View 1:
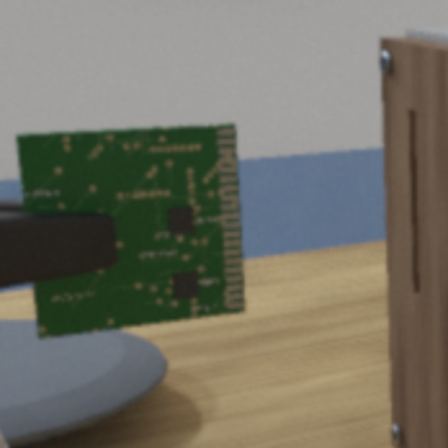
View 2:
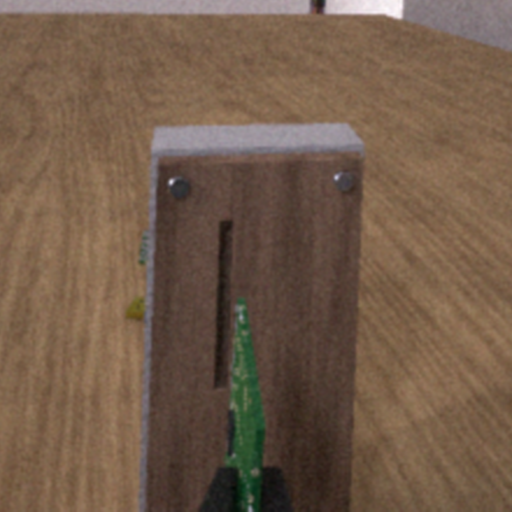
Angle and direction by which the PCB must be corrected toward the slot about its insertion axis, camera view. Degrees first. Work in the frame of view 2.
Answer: 2.2° counterclockwise

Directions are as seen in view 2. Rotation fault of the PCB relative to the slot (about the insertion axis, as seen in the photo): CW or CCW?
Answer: CW

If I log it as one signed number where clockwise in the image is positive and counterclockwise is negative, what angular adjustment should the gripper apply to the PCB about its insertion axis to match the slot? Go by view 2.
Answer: -2.2°
